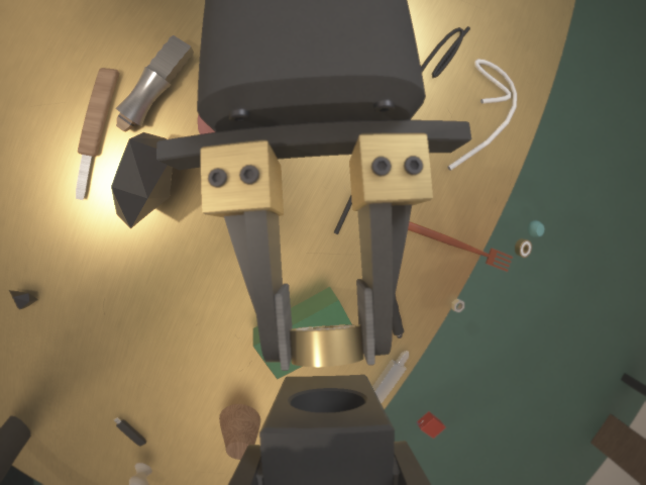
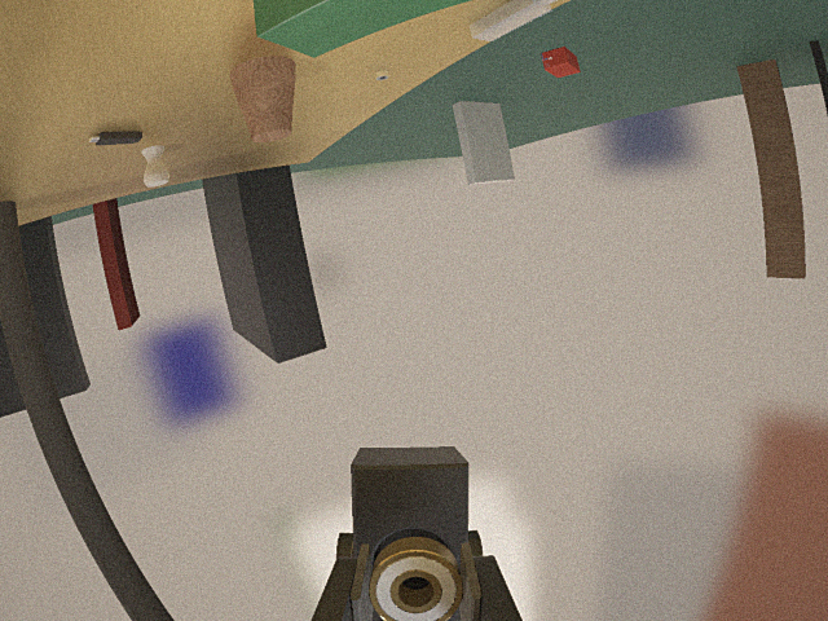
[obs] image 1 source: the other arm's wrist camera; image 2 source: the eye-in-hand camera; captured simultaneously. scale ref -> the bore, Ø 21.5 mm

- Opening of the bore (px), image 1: (327, 399)
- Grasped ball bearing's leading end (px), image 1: (327, 360)
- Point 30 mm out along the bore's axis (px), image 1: (325, 297)
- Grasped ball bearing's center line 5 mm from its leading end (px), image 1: (326, 343)
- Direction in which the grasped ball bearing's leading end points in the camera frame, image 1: [0.06, 0.98, -0.20]
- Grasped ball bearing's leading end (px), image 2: (415, 575)
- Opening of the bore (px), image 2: (412, 565)
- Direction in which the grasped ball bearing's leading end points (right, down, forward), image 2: [0.00, 0.22, 0.98]
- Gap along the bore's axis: 11.3 mm
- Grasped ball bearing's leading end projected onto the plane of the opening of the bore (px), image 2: (413, 557)
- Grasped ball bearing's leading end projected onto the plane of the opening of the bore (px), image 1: (328, 396)
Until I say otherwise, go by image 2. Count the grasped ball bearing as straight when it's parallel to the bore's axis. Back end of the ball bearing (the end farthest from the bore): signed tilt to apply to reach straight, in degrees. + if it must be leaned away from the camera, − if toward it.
3°
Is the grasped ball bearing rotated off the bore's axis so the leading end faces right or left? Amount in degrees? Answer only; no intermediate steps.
Right, 2°
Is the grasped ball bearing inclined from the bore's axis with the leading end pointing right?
Yes
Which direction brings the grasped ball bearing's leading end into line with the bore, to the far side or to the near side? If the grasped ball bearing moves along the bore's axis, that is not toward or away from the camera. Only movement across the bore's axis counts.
Far side
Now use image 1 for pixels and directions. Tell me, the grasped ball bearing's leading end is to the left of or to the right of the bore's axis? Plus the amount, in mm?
Right, 0.3 mm
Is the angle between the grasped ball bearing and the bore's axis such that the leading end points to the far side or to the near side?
Near side
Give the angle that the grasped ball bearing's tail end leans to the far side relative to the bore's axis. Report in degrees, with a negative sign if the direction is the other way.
3
